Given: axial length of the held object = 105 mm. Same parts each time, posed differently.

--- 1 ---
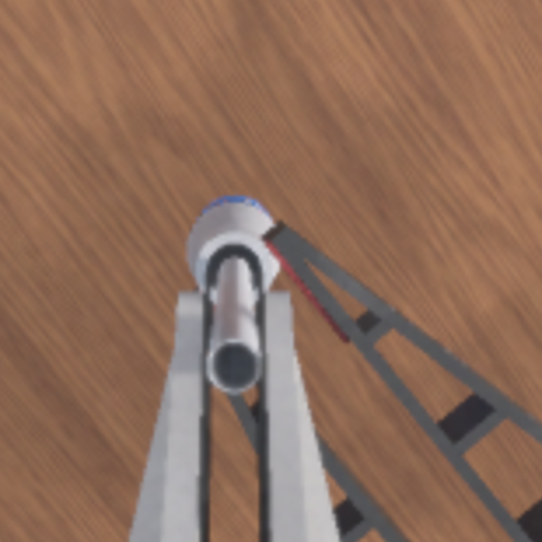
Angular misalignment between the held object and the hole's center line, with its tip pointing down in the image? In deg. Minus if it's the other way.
0

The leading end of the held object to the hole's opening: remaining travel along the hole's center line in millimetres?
Can't tell exactly from nearly end-on: about 0 to 21 mm. A side view would settle it.

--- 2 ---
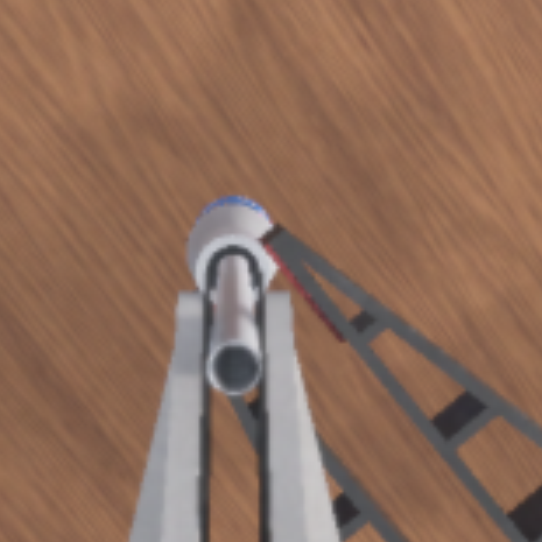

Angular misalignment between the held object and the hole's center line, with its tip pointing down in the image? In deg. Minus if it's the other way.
0

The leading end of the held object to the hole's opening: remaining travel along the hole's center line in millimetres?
Can't tell exactly from nearly end-on: about 3 to 29 mm. A side view would settle it.
